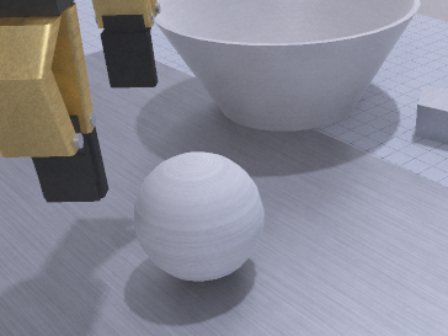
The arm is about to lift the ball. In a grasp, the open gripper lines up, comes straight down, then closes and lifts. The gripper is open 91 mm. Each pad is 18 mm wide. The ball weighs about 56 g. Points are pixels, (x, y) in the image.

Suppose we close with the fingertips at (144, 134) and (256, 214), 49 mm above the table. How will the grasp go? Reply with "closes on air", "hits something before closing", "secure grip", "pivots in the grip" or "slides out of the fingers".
slides out of the fingers
